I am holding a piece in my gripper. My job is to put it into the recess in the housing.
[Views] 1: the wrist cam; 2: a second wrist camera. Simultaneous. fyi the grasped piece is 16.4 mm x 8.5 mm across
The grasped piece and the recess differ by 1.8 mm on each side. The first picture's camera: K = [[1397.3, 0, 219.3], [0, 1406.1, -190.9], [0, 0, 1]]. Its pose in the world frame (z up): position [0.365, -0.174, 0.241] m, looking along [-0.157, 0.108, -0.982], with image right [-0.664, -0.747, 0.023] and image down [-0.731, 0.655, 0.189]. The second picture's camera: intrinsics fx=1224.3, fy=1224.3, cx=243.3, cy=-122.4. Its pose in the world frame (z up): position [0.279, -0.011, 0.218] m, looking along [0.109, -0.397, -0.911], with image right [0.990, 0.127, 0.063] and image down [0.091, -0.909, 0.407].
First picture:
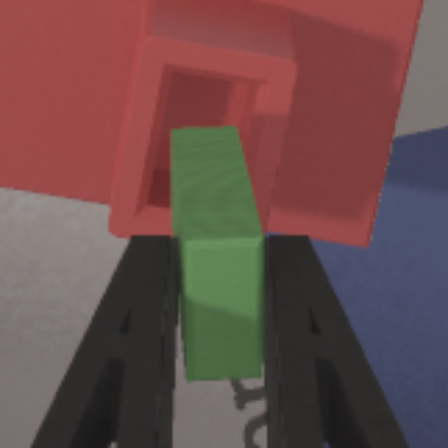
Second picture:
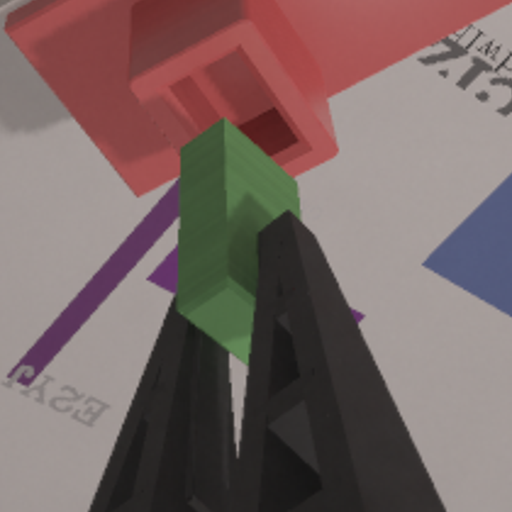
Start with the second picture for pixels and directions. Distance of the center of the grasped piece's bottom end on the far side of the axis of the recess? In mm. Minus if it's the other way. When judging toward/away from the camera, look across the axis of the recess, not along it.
0.0
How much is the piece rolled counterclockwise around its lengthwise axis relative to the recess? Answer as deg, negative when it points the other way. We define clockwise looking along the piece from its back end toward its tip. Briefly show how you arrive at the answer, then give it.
Across its tip, its midline runs from (221, 174) to (257, 149)
Matched to the recess, that would run from (219, 171) to (259, 152)
So it's rolled about 11° counterclockwise
Final answer: 11
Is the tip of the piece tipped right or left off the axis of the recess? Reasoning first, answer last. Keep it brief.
Tip at (239, 161)
30 mm back along its center line: (246, 321)
If it were straight, that would be at (253, 310)
The difference has a component of 8.6 px left
At about 8.01 px/mm, that's 8.6 / 8.01 = 1.1 mm
Its back end leans asin(1.1 / 30) = 2° that way, so its tip points right
Final answer: right
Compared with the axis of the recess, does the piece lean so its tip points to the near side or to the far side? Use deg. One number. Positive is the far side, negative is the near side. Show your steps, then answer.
Tip at (239, 161)
30 mm back along its center line: (246, 321)
If it were straight, that would be at (253, 310)
The difference has a component of 9.7 px to the far side
At about 6.12 px/mm, that's 9.7 / 6.12 = 1.6 mm
Its back end leans asin(1.6 / 30) = 3° that way, so its tip points to the near side
Final answer: -3
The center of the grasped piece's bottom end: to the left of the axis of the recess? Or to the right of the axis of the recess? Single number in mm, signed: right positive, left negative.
0.0
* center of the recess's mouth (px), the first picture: (202, 150)
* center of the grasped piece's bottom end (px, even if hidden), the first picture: (203, 185)
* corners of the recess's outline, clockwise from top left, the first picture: (172, 75), (259, 89), (231, 224), (146, 210)
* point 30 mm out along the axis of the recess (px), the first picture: (205, 261)
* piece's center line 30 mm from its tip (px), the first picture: (223, 304)
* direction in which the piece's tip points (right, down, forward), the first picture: [-0.08, -0.17, 0.98]
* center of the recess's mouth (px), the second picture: (235, 120)
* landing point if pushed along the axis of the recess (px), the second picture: (235, 120)
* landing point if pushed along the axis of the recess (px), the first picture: (202, 150)
